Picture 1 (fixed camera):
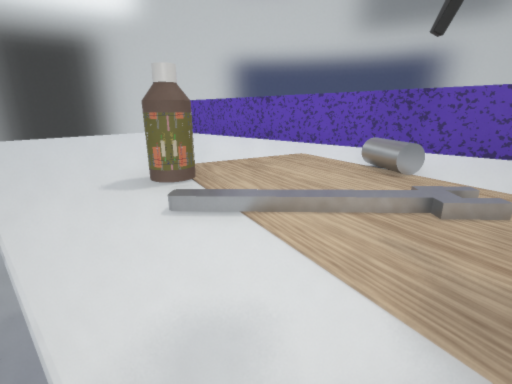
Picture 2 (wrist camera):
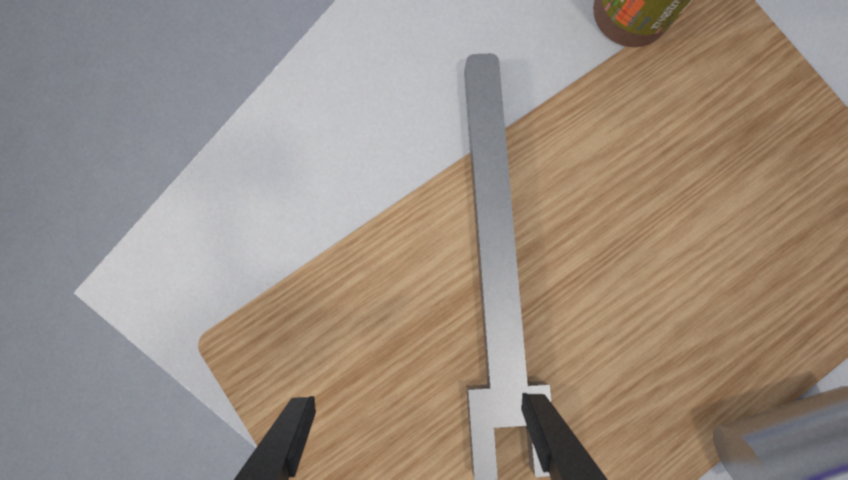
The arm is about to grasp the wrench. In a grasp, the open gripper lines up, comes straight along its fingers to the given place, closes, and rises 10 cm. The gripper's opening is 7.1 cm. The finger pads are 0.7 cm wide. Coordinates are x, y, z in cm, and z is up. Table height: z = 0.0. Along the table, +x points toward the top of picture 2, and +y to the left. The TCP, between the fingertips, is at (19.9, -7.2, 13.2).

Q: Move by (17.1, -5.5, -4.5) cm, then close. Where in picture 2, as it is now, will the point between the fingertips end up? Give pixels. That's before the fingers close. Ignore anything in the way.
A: (526, 29)

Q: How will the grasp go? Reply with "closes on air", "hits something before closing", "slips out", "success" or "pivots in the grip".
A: closes on air

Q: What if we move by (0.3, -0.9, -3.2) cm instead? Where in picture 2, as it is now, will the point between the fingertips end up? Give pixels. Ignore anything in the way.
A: (441, 375)

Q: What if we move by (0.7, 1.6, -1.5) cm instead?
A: (377, 374)

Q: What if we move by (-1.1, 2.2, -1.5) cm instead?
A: (359, 423)

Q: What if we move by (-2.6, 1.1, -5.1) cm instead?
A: (393, 434)

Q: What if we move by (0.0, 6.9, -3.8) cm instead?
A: (258, 381)

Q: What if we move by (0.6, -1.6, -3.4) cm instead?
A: (455, 367)

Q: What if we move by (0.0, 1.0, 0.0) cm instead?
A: (389, 402)

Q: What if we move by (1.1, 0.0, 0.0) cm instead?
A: (418, 369)
